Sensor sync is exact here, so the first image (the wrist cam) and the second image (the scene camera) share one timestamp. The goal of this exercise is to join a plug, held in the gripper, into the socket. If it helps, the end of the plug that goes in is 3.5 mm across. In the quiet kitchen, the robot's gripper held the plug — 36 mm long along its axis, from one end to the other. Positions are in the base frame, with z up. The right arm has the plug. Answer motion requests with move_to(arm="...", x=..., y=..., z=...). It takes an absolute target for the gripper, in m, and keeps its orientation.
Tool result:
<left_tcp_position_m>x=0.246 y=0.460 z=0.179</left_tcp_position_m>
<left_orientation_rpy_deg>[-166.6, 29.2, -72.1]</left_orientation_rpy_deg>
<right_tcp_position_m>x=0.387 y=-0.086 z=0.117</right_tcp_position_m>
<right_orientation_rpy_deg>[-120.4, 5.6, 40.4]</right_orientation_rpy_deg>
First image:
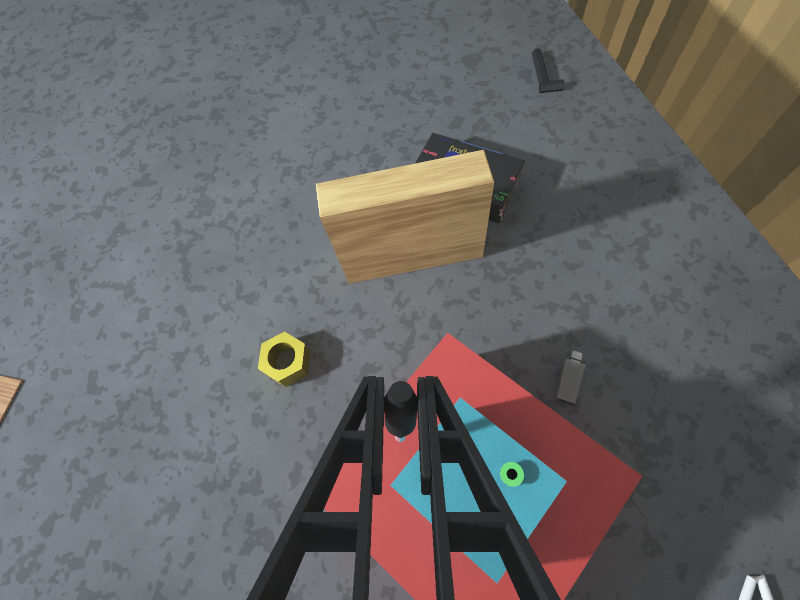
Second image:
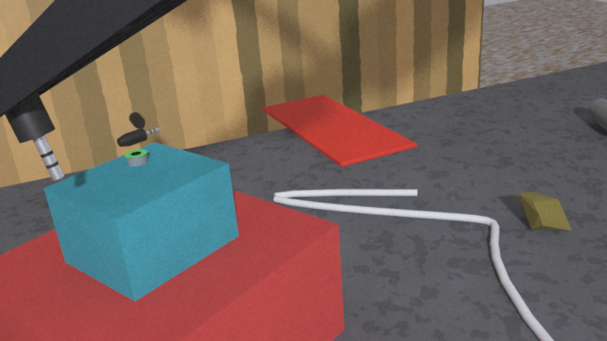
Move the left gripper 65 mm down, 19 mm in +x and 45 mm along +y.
move_to(arm="left", x=0.265, y=0.505, z=0.114)
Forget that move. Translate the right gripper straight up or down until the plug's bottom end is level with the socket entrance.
move_to(arm="right", x=0.387, y=-0.086, z=0.108)
